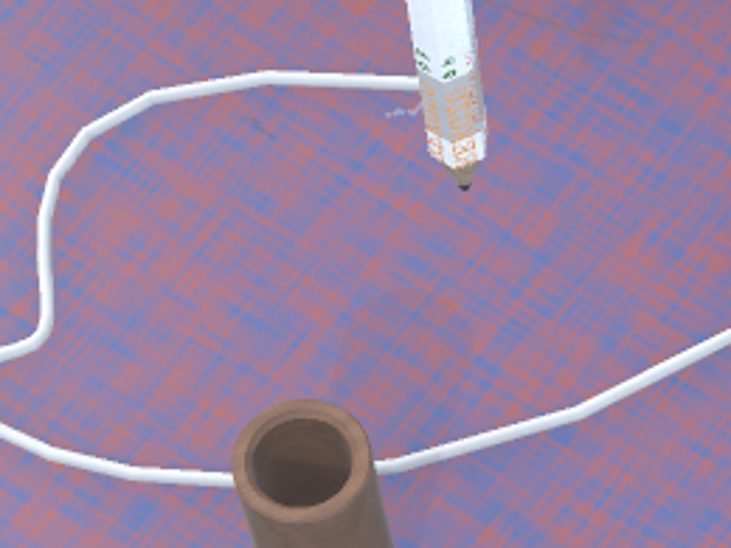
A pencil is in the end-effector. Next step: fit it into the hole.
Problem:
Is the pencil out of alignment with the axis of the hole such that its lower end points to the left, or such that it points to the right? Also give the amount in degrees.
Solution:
left, 0.6°
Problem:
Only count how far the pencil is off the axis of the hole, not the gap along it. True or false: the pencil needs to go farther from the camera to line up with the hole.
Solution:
False
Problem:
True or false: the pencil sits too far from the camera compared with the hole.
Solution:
True
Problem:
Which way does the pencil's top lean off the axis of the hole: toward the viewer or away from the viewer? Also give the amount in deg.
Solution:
away, 0.2°
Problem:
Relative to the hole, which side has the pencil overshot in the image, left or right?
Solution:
Right
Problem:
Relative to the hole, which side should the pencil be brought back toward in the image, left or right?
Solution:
Left
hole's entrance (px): (301, 459)
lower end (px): (465, 189)
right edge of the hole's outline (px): (351, 449)
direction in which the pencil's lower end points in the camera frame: [0.02, 0.35, 0.94]
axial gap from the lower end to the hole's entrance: 10 mm
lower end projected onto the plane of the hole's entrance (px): (471, 232)
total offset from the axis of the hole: 42 mm
